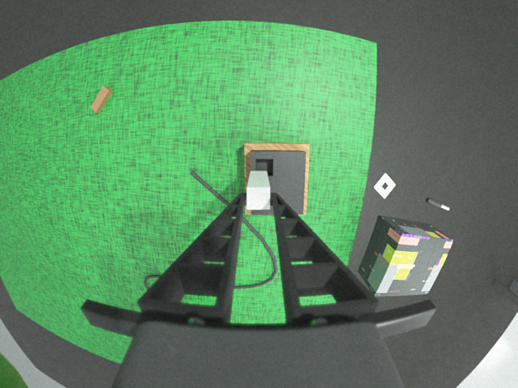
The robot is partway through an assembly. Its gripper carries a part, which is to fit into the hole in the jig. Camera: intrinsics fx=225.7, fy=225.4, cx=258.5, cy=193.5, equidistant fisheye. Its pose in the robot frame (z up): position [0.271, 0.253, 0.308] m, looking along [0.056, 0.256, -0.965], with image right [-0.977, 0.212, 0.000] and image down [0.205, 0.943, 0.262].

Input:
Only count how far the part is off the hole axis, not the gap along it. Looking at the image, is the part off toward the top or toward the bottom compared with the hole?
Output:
It's off toward the bottom of the image.
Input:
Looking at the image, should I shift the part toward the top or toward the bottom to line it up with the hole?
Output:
Shift it toward the top of the image.
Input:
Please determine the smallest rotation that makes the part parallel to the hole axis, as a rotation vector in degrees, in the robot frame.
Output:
[0, 0, 0]
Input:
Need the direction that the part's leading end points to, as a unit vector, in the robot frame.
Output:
[0.00, 0.00, -1.00]
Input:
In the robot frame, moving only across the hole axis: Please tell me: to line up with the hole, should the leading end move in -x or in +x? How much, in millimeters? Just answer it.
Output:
8.3 mm -x
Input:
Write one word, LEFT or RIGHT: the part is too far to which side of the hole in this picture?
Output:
LEFT
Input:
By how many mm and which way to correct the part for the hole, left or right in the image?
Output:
6.5 mm right
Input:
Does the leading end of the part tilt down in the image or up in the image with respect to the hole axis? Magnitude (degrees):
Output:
0 deg
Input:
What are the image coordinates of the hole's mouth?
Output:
(264, 167)
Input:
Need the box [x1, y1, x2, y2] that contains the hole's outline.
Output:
[255, 159, 272, 176]
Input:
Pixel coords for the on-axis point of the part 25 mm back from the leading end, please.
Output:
(258, 184)
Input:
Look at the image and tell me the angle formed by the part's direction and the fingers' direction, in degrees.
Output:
5
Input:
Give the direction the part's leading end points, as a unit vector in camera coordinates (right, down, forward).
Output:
[0.00, -0.26, 0.96]
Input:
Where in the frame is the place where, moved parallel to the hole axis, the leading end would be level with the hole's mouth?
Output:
(258, 175)
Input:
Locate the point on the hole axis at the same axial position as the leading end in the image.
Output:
(264, 170)
